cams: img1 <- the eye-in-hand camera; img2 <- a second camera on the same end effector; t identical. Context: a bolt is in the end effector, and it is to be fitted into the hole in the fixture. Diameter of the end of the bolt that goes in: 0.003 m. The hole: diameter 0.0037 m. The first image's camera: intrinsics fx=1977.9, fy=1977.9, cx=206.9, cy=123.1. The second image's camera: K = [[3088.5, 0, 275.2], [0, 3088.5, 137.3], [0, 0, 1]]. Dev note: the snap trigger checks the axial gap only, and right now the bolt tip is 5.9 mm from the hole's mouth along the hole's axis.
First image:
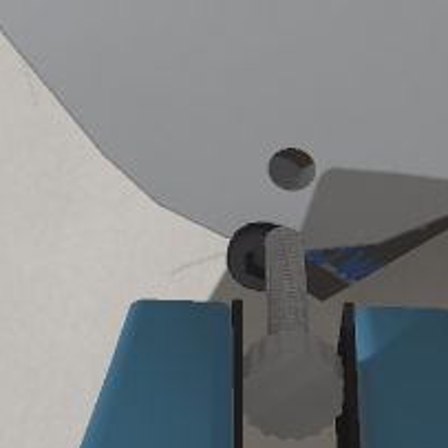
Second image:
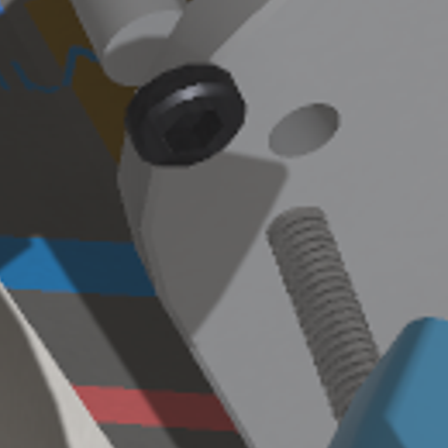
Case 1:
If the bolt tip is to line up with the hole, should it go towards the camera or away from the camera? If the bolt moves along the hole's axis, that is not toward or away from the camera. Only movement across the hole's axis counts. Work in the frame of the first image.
towards
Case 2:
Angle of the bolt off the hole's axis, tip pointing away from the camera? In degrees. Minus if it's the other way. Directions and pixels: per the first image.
-1.2
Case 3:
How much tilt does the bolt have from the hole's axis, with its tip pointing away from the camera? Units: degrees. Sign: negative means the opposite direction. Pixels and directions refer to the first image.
-1.2
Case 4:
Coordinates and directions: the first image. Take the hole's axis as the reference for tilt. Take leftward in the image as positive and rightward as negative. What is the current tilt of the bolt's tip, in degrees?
6.1°
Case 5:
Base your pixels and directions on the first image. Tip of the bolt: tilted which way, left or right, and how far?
6.1° to the left
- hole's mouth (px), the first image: [291, 169]
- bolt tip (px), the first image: [283, 242]
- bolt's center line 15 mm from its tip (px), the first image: [289, 355]
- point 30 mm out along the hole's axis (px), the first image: [258, 383]
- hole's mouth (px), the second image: [304, 130]
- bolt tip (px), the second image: [294, 223]
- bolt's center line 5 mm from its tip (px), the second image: [328, 311]
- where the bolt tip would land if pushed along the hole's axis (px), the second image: [248, 131]
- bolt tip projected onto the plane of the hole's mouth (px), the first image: [289, 205]
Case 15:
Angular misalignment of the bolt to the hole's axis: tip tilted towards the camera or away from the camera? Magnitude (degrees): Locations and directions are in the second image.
towards, 3.5 deg
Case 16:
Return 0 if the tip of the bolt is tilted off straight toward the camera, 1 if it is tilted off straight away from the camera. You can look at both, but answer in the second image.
0
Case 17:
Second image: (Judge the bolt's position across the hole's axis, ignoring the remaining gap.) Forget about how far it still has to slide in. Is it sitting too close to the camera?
Yes
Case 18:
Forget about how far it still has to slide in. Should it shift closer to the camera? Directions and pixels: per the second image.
No
